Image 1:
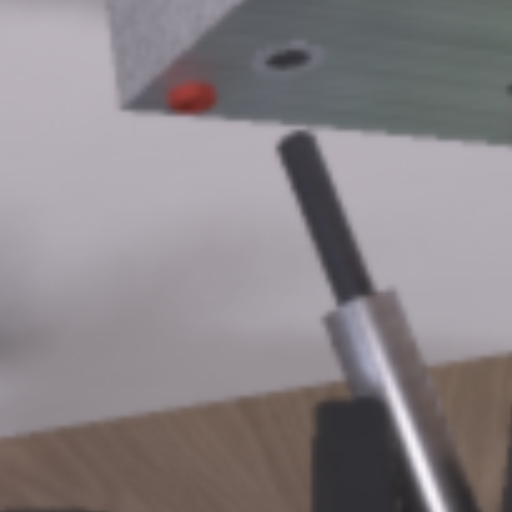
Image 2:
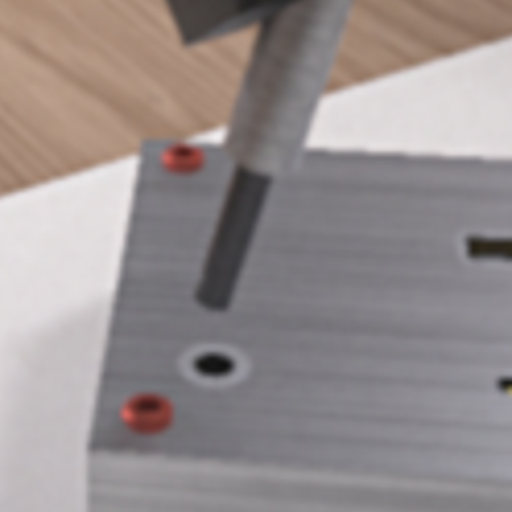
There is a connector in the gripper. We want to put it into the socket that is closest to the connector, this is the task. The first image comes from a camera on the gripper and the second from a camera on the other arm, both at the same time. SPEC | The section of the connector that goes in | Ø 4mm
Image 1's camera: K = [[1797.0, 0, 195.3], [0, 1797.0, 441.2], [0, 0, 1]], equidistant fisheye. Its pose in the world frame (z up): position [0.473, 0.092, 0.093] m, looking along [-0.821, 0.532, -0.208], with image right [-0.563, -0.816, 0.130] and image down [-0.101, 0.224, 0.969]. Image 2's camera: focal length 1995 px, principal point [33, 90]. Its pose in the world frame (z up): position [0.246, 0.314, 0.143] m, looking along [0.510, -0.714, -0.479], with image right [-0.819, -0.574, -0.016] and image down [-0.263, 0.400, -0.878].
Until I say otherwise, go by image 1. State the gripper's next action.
Tilt the connector's back end 12° left and 6° closer to the camera, pivoting on its tip. Shift the connector 1 mm right. Then push it straight in.
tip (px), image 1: [292, 135]
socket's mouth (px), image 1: [288, 59]
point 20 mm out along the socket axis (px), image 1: [318, 248]
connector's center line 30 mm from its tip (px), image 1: [404, 420]
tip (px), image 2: [211, 304]
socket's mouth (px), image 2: [214, 365]
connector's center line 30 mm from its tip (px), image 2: [295, 45]
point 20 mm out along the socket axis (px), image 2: [219, 199]
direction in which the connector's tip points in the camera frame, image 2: [-0.22, 0.86, 0.47]
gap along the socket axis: 8 mm
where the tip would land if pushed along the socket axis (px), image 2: [209, 368]
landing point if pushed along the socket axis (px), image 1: [280, 61]

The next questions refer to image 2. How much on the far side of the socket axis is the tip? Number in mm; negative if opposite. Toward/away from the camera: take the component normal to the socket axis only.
-1
